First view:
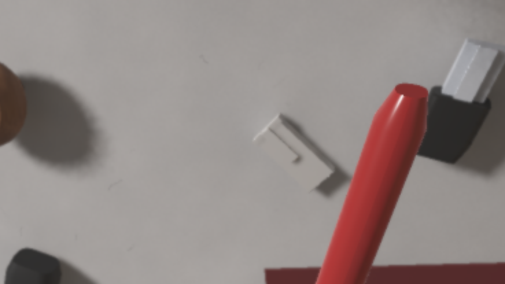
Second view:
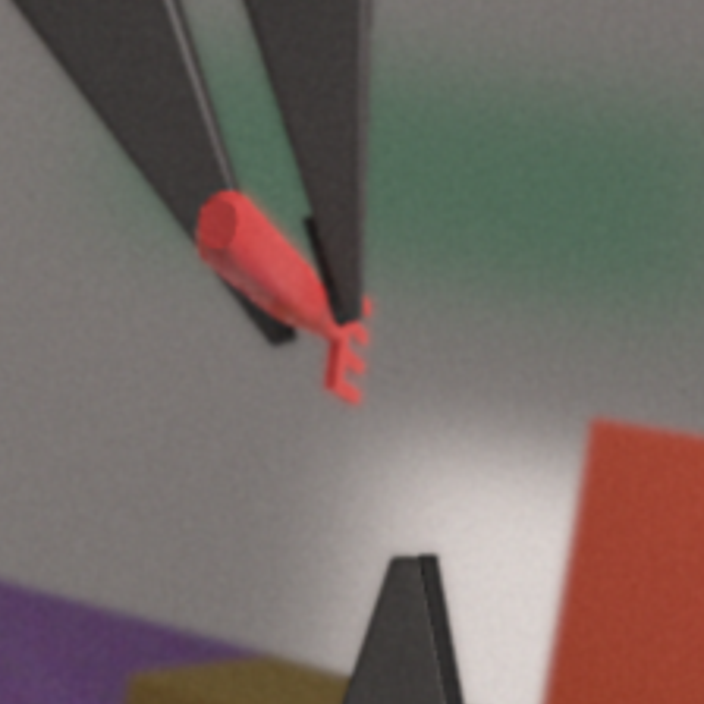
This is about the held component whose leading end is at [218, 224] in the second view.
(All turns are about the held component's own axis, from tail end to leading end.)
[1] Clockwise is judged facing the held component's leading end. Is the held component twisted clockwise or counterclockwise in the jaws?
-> clockwise

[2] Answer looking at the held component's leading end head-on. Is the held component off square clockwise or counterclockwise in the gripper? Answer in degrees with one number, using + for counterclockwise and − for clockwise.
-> -25

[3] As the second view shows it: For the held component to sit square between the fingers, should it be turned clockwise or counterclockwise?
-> counterclockwise
